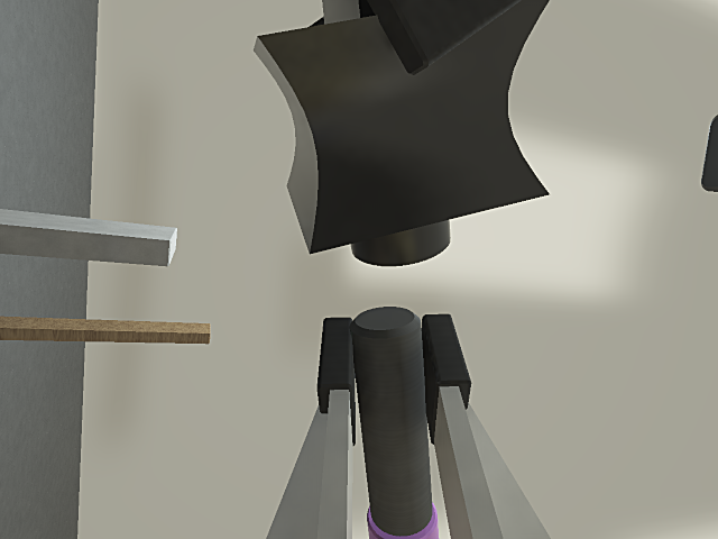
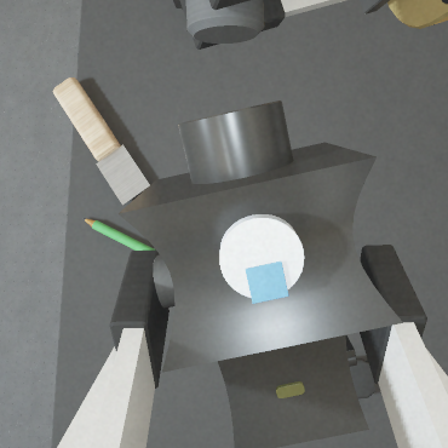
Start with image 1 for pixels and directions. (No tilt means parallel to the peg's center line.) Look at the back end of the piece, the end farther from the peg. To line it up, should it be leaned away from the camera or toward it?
Away
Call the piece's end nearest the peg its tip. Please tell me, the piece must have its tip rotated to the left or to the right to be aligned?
To the left.
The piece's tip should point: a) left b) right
a
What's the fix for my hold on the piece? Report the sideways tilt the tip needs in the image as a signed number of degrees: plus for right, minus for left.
-3°
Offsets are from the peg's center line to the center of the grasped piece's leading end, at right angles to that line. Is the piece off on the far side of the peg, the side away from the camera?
Yes
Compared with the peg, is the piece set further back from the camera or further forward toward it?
Further back
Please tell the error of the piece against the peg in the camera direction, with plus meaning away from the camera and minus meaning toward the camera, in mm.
+1 mm
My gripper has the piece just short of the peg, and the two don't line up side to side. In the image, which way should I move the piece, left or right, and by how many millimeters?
Left, 5 mm
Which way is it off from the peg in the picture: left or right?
Right
